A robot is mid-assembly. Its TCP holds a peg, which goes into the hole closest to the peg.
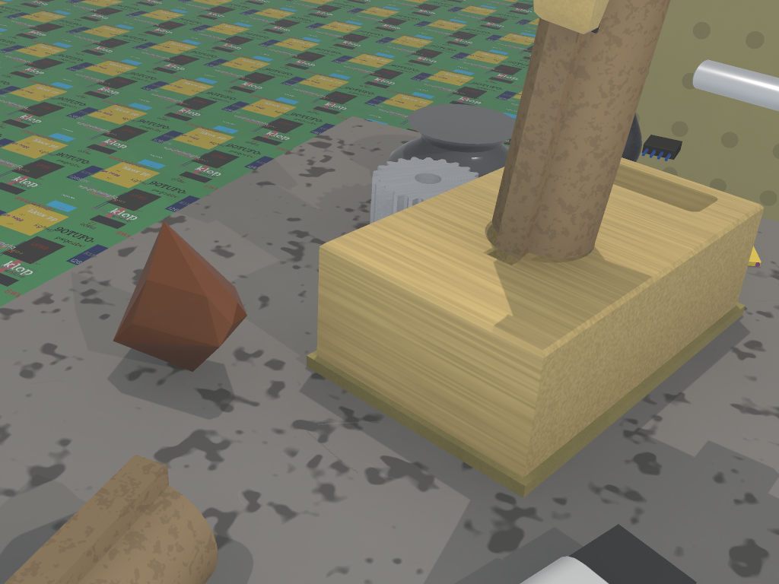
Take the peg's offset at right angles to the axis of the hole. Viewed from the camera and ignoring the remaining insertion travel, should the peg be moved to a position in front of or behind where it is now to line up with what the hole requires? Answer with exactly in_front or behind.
behind
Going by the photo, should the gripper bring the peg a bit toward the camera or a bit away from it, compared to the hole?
A bit away from the camera, 3.0 mm.
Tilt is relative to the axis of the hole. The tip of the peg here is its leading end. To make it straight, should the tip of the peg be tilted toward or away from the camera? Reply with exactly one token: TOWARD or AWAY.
TOWARD
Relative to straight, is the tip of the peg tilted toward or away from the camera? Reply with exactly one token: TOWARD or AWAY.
AWAY
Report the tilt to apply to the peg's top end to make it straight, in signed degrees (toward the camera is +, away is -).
-3.3°
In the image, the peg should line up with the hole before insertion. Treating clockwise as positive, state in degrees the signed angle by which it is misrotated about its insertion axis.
-4.1°
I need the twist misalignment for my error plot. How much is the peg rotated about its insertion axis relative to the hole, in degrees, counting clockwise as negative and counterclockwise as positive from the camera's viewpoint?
4.1°
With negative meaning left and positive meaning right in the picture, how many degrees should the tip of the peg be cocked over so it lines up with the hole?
5.6°
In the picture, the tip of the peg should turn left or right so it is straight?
right
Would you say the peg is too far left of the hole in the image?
No
